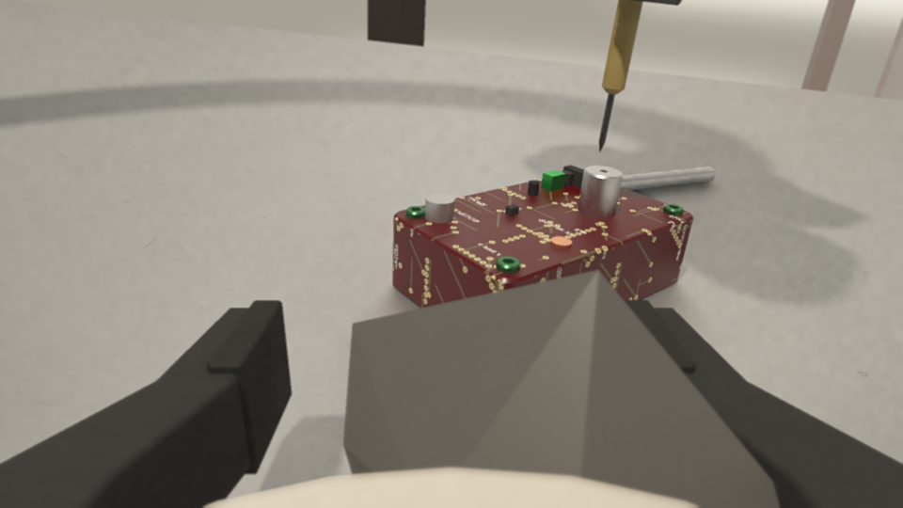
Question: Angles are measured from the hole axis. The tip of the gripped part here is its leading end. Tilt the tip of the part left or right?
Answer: Right

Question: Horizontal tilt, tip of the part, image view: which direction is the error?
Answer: Left

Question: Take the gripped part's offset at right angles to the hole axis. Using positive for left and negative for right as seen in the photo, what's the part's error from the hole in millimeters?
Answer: +1.9 mm

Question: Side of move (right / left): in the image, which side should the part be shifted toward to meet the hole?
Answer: Right
